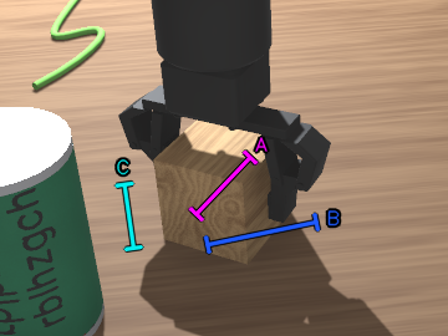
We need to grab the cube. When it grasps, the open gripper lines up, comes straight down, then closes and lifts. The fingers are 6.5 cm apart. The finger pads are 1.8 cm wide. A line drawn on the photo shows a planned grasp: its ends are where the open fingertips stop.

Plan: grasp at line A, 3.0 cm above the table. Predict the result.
It's held firmly, and lifts cleanly.
